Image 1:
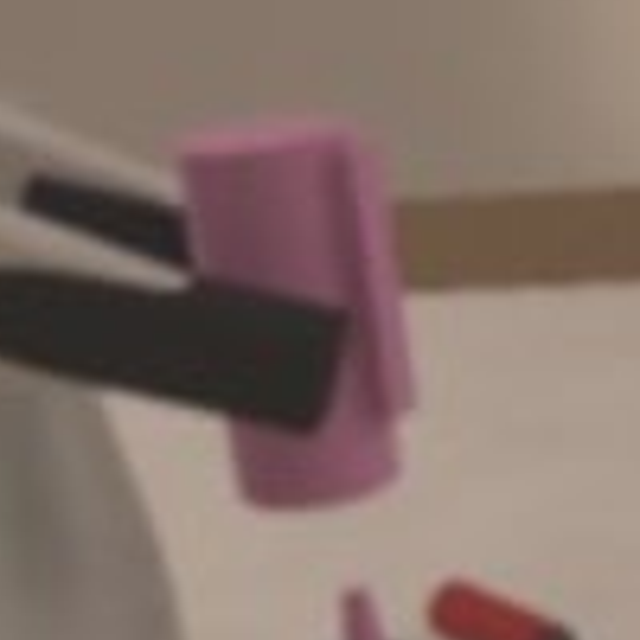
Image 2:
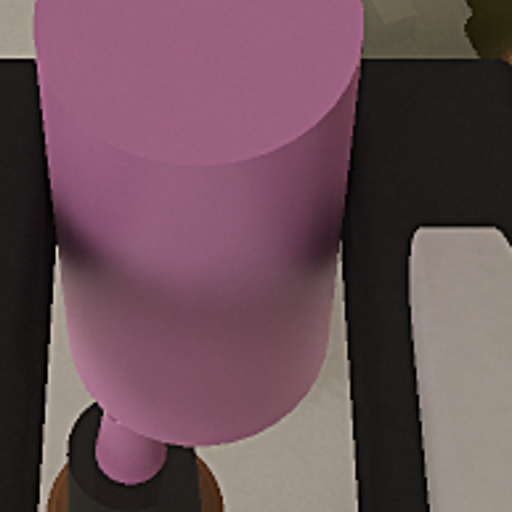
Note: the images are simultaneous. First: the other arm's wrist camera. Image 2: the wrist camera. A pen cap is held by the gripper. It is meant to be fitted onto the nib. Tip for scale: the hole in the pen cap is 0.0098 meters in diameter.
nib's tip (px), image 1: (355, 590)
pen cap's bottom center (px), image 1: (321, 484)
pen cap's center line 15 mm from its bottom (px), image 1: (290, 306)
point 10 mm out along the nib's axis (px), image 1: (335, 478)
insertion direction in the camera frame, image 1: [0.11, 0.95, 0.31]
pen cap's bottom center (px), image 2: (198, 326)
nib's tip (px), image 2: (128, 405)
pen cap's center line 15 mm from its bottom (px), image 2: (198, 185)
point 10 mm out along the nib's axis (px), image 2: (123, 327)
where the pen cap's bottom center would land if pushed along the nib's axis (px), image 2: (198, 410)
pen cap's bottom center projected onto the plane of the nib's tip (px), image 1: (342, 608)
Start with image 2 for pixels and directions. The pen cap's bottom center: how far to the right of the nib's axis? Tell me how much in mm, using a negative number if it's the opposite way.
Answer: 3.9
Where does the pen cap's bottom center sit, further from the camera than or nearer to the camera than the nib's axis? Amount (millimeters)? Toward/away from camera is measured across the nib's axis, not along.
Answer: 0.5 mm nearer
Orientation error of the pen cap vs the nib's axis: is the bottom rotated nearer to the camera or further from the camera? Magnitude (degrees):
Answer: 0°
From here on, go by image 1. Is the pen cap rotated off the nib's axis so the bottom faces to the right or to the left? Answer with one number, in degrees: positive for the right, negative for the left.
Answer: 0
